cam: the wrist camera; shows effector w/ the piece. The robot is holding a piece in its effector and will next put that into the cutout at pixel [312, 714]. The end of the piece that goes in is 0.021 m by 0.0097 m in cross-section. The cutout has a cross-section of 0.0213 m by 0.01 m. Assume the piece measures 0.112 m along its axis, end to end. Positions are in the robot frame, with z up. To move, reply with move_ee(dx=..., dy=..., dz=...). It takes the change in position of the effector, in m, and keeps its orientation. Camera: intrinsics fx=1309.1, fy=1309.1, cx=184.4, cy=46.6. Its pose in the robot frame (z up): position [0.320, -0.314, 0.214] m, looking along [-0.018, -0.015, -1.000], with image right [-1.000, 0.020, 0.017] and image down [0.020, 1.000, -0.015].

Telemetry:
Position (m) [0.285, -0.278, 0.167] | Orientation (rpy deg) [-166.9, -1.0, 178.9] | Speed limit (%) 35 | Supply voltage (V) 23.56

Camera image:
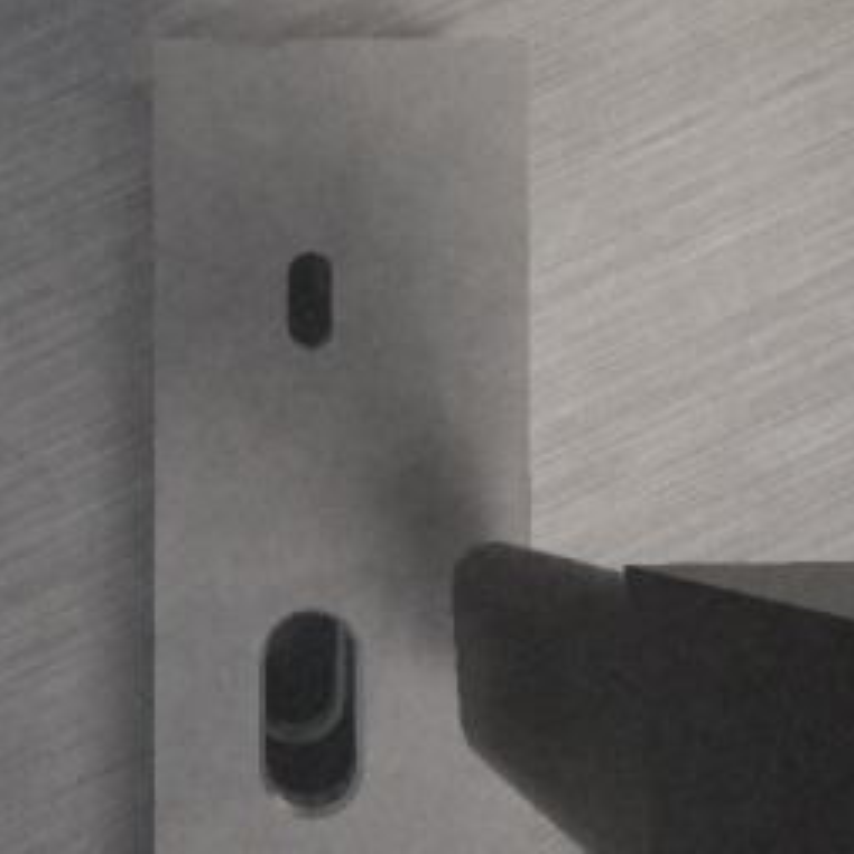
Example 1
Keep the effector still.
move_ee(dx=0.000, dy=0.000, dz=0.000)
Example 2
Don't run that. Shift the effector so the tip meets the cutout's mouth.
move_ee(dx=0.018, dy=0.012, dz=-0.013)
